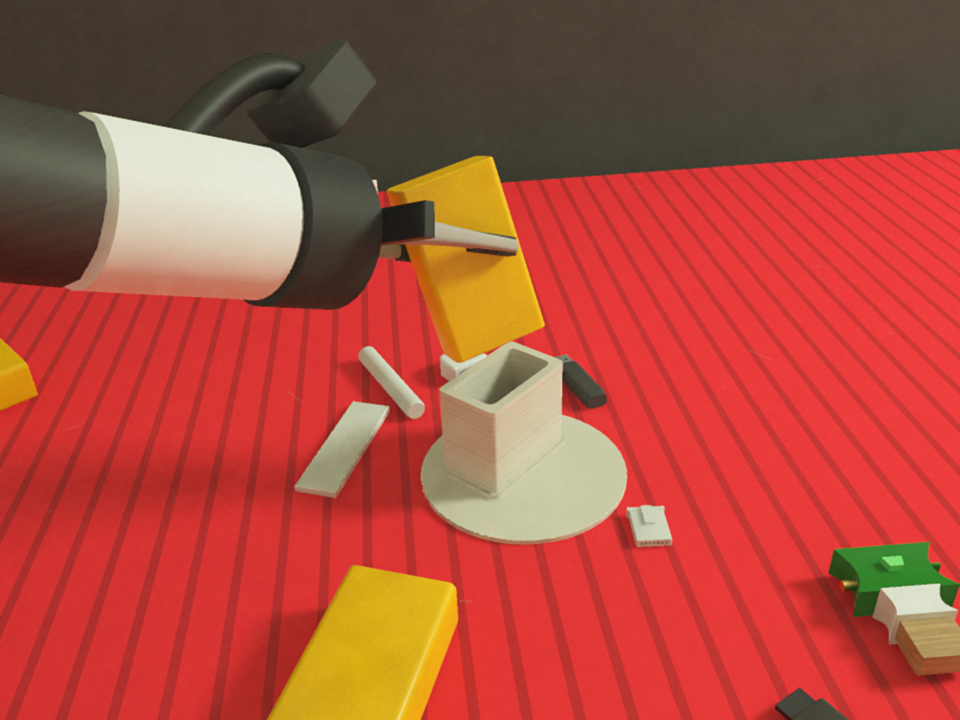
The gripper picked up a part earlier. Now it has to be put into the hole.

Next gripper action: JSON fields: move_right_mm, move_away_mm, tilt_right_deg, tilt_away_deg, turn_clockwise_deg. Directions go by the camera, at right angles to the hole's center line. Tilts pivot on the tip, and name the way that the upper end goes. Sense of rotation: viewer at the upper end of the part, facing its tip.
{"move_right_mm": 3.6, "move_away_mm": 0.2, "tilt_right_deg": 16, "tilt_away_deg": -12, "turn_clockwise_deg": -28}
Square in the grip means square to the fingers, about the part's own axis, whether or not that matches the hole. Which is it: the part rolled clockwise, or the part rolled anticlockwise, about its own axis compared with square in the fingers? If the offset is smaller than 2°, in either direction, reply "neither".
Clockwise
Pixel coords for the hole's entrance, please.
(502, 375)
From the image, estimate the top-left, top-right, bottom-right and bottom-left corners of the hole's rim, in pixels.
(451, 388), (511, 347), (551, 362), (491, 406)
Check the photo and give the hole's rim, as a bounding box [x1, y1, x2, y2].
[451, 347, 551, 406]
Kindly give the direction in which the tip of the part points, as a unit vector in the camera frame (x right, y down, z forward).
[0.31, 0.90, 0.32]
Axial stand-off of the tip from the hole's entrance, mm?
21 mm
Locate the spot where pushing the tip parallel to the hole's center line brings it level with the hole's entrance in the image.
(495, 375)
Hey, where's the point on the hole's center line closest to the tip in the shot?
(501, 339)
